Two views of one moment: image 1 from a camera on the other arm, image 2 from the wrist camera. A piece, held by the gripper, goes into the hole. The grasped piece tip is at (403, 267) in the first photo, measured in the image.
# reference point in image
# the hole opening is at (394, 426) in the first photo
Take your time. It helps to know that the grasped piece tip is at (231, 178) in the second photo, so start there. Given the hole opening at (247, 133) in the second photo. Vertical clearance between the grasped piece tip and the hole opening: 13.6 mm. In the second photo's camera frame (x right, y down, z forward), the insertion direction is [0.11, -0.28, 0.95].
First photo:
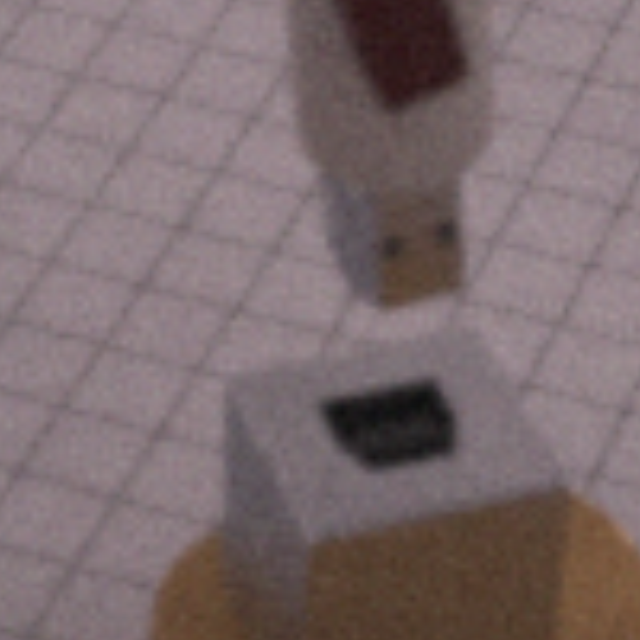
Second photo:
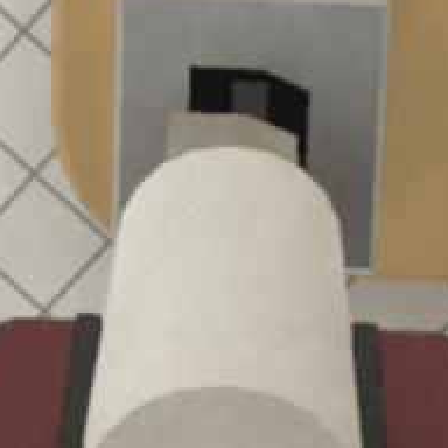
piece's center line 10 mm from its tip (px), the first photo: (397, 154)
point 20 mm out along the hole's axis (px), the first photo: (404, 189)
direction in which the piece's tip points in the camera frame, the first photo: [0.10, 0.71, 0.69]
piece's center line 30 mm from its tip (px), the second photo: (224, 395)
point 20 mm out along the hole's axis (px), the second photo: (222, 207)
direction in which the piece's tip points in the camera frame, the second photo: [0.04, -0.39, 0.92]
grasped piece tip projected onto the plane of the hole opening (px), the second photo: (247, 131)
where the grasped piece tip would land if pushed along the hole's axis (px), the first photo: (396, 425)
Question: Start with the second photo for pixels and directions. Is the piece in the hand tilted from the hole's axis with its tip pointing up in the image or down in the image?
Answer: up
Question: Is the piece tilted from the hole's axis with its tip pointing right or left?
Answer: left
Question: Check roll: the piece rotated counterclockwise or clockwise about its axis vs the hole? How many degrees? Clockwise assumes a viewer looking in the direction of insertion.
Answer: 0.0°
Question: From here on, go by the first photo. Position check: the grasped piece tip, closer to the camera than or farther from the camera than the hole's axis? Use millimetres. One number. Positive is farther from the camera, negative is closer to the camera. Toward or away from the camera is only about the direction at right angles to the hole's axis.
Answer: 0
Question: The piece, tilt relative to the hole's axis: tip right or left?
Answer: right
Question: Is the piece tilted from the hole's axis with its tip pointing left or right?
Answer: right
